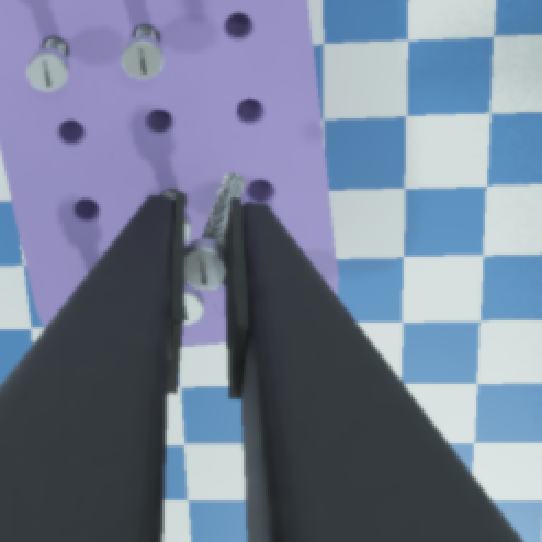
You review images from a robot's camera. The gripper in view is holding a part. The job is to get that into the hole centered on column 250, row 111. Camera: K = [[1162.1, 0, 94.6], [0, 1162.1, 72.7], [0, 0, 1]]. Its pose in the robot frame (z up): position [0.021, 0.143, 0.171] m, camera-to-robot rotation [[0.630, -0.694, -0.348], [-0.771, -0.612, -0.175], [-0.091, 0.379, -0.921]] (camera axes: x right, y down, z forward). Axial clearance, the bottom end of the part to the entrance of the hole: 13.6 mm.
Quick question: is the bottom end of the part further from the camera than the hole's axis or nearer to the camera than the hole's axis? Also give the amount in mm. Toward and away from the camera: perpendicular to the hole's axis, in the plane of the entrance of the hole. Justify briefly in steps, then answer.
Tip at [234, 181], hole at [250, 111]
Gap along the axis ≈ 13.6 mm
Pushed straight in, it lands at [232, 137]
Its miss has a component of 25.7 px further from the camera
Scale that way ≈ 6.28 px/mm
Offset = 25.7 / 6.28 = 4.1 mm
Final answer: further, 4.1 mm
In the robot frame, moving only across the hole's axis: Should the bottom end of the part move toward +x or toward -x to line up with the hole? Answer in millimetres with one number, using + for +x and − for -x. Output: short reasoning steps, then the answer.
Move to the right ≈ 2.8 mm, along [0.71, -0.71, 0.00]
Move further from the camera ≈ -4.1 mm, along [-0.71, -0.71, 0.00]
x: 2.8 × 0.71 + -4.1 × -0.71 = 4.9 mm
Final answer: 4.9
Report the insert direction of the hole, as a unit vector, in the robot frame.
[0.00, 0.00, -1.00]
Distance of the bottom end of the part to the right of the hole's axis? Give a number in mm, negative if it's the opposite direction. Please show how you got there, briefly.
Tip at [234, 181], hole at [250, 111]
Gap along the axis ≈ 13.6 mm
Pushed straight in, it lands at [232, 137]
Its miss has a component of 19.3 px to the left
Scale that way ≈ 6.96 px/mm
Offset = 19.3 / 6.96 = 2.8 mm
Final answer: -2.8
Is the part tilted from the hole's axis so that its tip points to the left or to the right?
right
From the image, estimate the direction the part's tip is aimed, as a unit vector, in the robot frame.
[0.09, -0.15, -0.99]
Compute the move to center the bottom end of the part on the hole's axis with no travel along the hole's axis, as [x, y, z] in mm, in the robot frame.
[4.9, 0.9, 0.0]
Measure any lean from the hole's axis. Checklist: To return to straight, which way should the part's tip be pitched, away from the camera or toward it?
The tip should be pitched 3° toward the camera.
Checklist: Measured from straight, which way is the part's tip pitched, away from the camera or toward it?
The tip is pitched 3° away from the camera.
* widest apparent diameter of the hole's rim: 27 px
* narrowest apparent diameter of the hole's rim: 24 px
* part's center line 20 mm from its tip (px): [209, 252]
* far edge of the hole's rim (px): [250, 123]
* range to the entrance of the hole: 16.9 cm
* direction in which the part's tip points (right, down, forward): [0.26, -0.34, 0.90]
